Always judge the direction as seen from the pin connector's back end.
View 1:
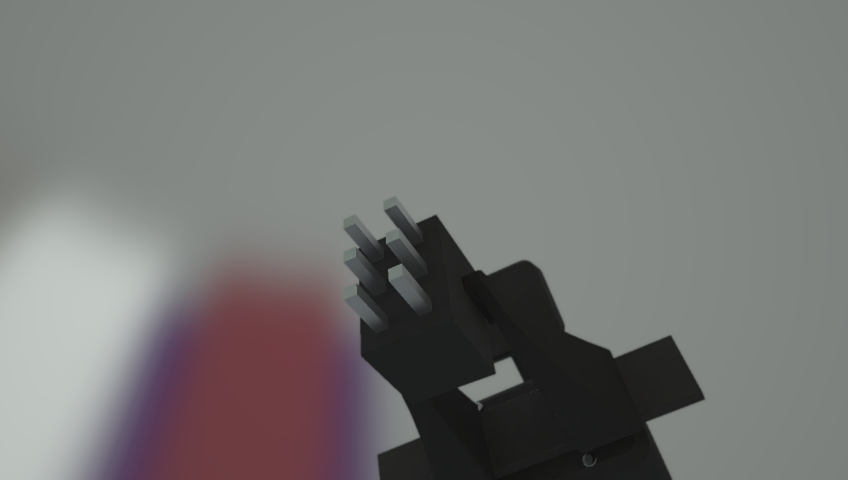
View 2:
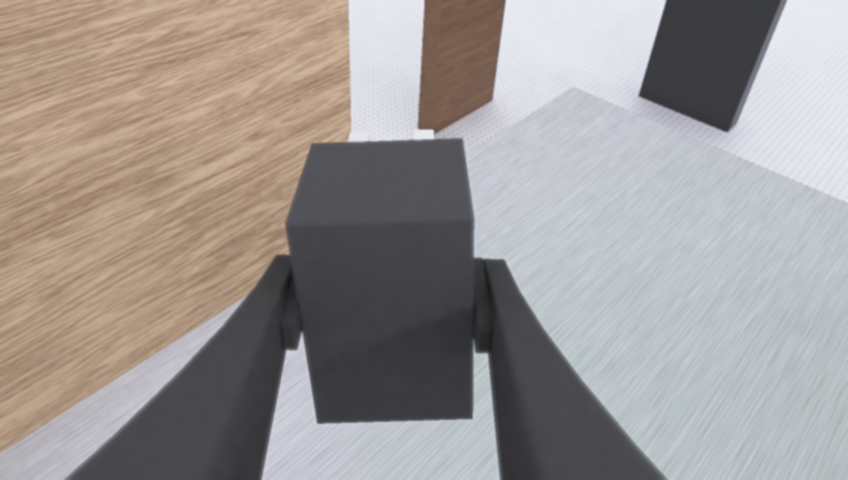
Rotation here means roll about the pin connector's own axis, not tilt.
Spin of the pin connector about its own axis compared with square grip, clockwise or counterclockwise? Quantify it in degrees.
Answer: counterclockwise, 4 degrees
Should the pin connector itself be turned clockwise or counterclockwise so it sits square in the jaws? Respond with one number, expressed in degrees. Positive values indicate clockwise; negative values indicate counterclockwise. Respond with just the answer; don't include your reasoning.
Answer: +4
